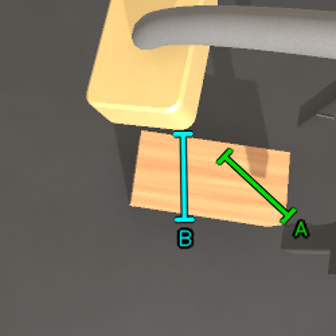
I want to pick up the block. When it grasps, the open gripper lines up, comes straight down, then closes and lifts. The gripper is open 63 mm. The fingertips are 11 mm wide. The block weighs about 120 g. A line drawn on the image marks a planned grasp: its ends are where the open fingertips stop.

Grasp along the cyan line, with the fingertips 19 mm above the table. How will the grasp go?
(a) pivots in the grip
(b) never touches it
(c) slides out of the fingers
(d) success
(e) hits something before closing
d
